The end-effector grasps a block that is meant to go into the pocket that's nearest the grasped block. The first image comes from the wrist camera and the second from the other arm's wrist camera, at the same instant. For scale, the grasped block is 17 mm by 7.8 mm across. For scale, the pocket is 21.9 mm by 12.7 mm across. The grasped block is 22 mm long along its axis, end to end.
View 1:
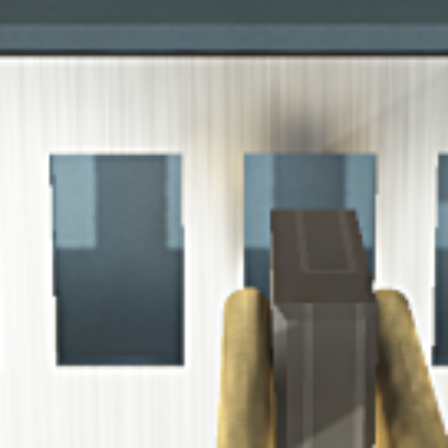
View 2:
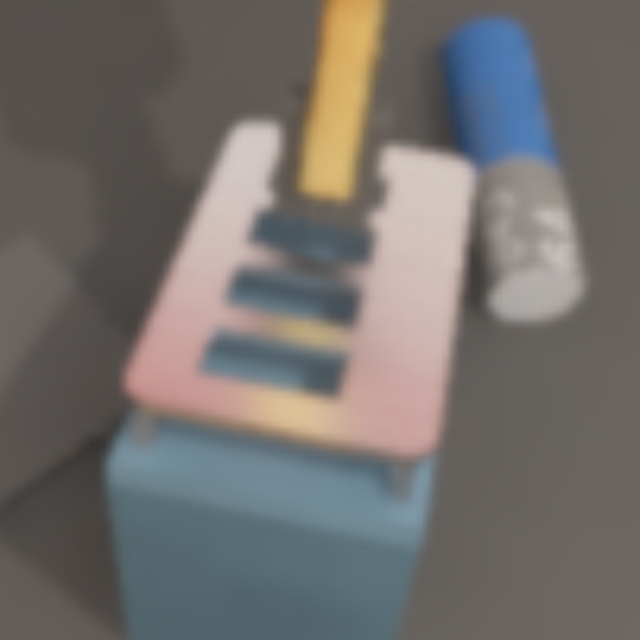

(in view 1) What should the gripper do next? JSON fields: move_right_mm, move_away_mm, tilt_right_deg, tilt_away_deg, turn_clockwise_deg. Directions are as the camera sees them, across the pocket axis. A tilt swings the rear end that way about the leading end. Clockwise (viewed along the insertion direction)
{"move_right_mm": 0.1, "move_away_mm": -1.0, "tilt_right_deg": 0, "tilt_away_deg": 0, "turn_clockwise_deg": 0}
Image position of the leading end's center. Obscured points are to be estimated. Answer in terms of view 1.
[311, 291]
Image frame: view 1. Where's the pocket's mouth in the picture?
[309, 262]
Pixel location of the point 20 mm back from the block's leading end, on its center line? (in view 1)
[323, 401]
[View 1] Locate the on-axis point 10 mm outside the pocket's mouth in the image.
[314, 306]
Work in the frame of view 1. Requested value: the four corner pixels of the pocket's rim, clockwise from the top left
[243, 153], [377, 153], [373, 367], [243, 367]
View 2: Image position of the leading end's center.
[321, 214]
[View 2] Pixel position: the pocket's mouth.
[312, 236]
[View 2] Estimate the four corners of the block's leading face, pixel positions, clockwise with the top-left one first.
[281, 197], [367, 214], [363, 231], [275, 214]
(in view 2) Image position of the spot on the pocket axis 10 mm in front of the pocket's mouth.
[319, 185]
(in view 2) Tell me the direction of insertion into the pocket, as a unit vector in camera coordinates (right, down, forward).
[-0.09, 0.82, 0.56]
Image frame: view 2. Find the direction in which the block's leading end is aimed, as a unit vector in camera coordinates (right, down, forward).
[-0.10, 0.82, 0.56]
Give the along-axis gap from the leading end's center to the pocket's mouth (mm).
4.6 mm
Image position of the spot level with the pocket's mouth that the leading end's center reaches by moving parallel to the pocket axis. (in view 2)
[318, 237]
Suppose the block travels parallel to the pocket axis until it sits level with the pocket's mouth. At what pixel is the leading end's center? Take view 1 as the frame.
[309, 271]
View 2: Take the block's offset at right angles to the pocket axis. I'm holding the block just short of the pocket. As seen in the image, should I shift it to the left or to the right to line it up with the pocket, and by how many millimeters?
To the left, 1.0 mm
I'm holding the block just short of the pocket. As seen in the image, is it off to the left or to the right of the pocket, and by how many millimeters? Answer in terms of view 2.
To the right, 1.0 mm
